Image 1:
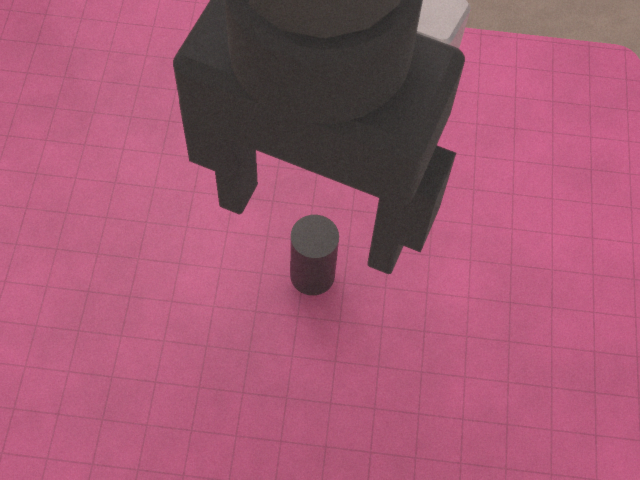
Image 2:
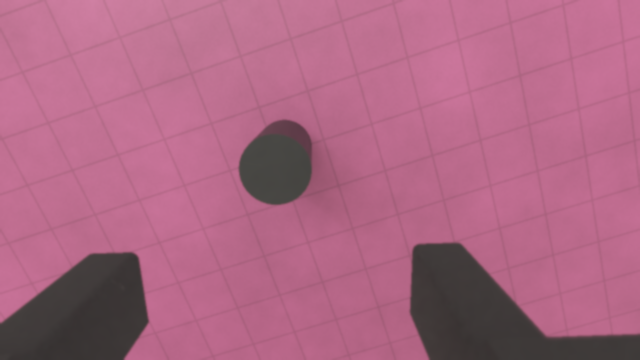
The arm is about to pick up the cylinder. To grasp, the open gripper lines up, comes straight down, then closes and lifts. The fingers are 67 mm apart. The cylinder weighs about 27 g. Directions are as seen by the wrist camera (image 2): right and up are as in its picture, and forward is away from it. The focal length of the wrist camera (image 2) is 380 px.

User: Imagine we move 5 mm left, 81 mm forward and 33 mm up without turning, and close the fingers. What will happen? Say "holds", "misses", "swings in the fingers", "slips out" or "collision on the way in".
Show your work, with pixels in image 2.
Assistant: Open fingertips: (214, 167) and (357, 163)
Their height above the table: 14 mm
Way in: clear.
The fingers overlap it by 38 mm from their tips.
Width at the pads: 26 mm
Once gripped, the pads press on it head-on.
Weight: about 27 g
Center of mass: (280, 156), 6 mm horizontally from the middle of where it's gripped
The pads can hold that.
Answer: holds

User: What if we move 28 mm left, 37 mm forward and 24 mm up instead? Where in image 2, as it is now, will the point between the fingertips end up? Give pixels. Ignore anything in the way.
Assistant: (210, 185)

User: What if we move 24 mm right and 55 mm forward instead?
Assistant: (353, 245)

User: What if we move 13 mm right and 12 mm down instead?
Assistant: (330, 329)

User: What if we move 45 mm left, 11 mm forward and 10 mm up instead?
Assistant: (123, 239)

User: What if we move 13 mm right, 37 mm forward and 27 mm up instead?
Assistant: (327, 177)

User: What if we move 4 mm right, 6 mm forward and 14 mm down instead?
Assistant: (297, 328)
